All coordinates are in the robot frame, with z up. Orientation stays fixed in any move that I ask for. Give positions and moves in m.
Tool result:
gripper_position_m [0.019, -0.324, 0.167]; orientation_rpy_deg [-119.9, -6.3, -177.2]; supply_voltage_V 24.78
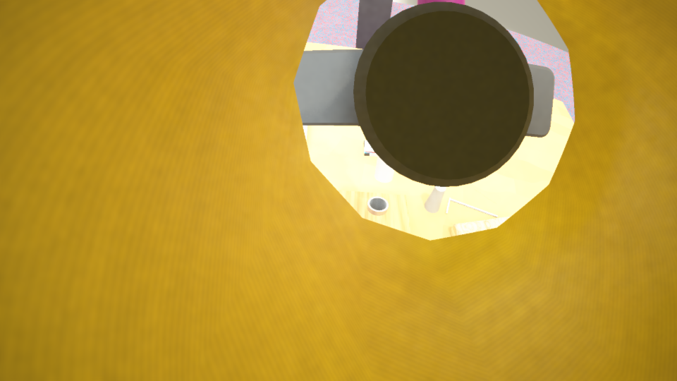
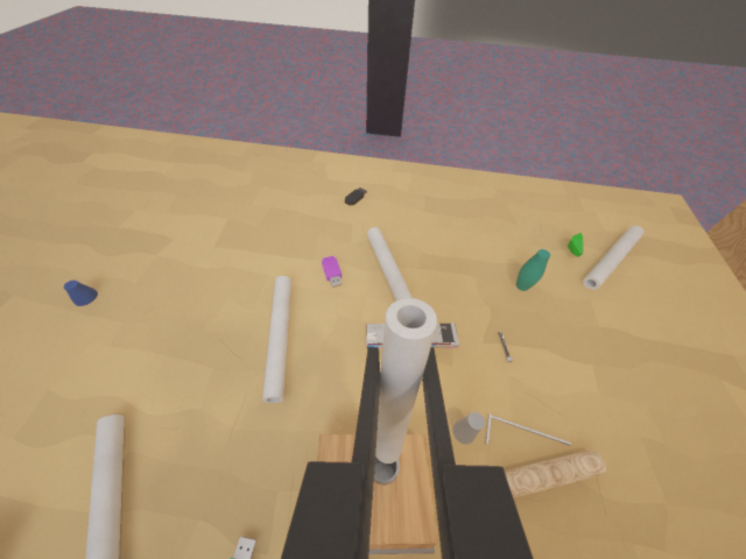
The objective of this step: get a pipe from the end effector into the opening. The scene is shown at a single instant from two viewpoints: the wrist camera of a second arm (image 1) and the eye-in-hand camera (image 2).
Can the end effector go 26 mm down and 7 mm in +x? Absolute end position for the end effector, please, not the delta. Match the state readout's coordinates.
[0.026, -0.324, 0.141]
